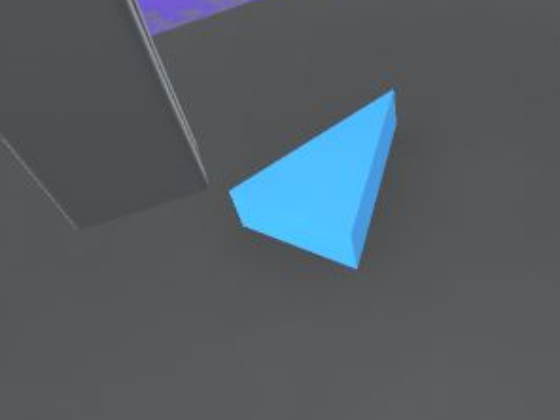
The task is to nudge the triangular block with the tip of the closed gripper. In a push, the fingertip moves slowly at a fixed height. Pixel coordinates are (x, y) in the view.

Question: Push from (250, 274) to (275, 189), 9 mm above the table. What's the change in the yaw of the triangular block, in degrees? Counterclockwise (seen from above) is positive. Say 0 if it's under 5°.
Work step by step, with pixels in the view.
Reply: In the view, it goes mostly up.
The center of mass is at (332, 182).
The push's line passes left of the center of mass.
Pushing up, left of the center of mass, turns it clockwise.
Answer: -34
